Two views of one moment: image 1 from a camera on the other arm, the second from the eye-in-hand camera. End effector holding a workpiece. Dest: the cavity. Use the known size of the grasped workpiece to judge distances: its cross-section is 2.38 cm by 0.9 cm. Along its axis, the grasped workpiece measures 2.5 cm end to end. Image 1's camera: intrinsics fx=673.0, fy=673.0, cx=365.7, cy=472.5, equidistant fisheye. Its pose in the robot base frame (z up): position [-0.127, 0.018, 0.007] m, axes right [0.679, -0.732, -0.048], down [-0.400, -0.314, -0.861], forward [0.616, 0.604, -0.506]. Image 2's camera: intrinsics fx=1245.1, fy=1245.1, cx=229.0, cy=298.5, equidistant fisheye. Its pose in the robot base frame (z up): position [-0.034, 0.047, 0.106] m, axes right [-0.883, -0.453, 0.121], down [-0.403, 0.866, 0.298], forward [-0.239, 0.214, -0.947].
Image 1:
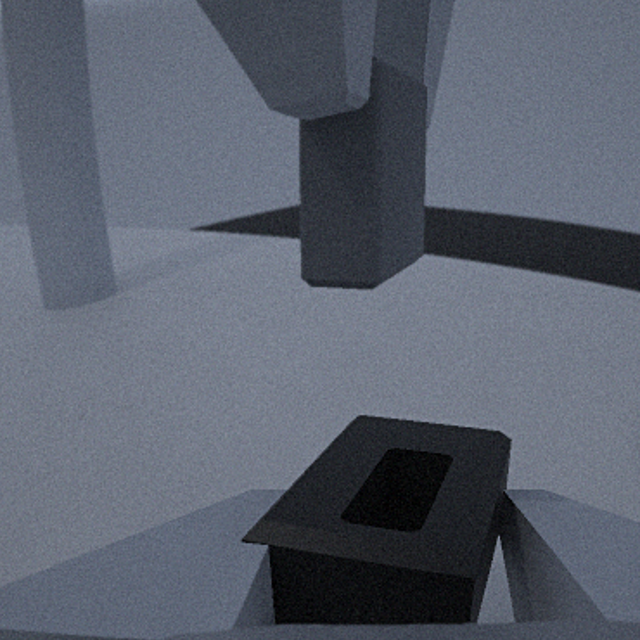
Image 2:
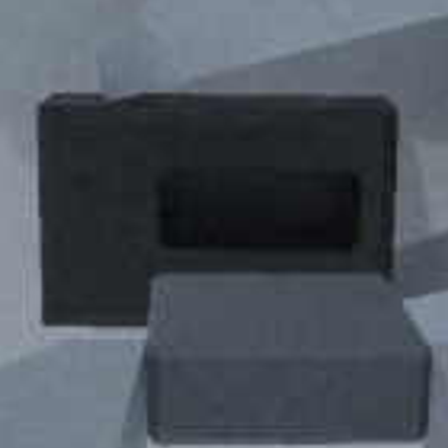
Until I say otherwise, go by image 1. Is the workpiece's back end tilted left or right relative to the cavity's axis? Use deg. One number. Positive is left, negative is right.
0

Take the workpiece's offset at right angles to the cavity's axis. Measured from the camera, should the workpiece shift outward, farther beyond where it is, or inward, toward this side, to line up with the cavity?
Inward

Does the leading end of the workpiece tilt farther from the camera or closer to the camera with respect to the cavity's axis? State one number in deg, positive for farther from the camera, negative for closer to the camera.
3

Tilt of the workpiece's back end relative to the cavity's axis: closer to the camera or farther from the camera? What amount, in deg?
closer, 3°

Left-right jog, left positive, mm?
-5 mm

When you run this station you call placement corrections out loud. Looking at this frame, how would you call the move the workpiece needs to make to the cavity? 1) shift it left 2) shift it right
2
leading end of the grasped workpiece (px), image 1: [368, 272]
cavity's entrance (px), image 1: [402, 484]
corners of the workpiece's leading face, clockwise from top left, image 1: [309, 286], [366, 258], [416, 261], [371, 290]
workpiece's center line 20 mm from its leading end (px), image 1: [370, 109]
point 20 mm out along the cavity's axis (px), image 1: [407, 338]
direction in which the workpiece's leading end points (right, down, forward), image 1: [-0.01, 0.89, 0.45]
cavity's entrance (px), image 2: [259, 210]
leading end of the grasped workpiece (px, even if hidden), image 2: [269, 314]
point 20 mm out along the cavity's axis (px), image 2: [263, 248]
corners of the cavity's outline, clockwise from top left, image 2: [156, 168], [361, 170], [359, 251], [157, 249]
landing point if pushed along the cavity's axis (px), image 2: [262, 250]
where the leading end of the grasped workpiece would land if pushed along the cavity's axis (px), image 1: [365, 481]
